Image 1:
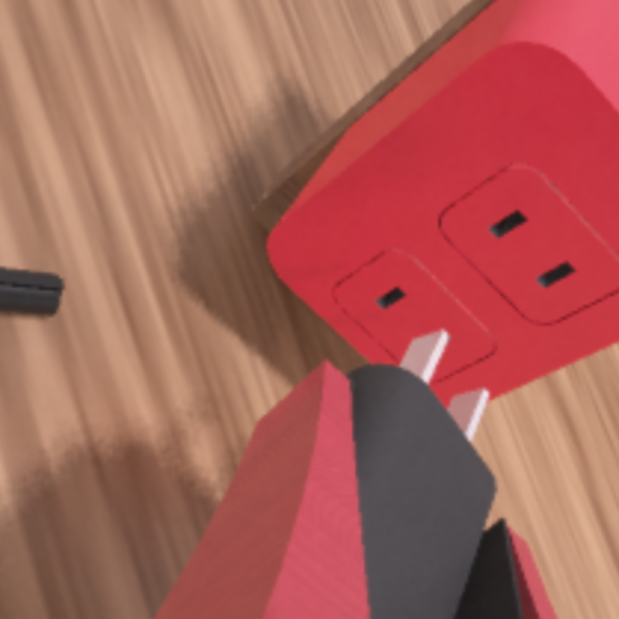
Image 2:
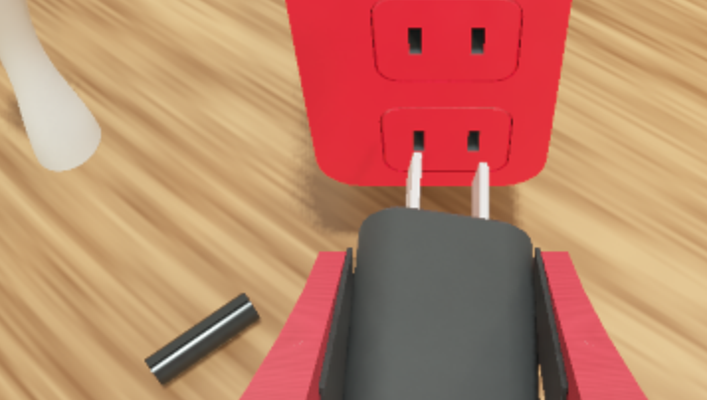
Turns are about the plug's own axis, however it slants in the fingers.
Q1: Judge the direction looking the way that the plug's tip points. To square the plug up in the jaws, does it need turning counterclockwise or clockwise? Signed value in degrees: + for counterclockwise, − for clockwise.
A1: 12

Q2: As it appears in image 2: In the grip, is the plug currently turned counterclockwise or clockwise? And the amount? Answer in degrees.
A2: Clockwise, 12 degrees

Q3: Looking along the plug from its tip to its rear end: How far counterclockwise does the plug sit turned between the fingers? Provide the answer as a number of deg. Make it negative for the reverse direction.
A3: 12

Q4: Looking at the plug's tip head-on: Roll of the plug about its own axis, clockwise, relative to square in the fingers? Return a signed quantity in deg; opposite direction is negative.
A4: -12
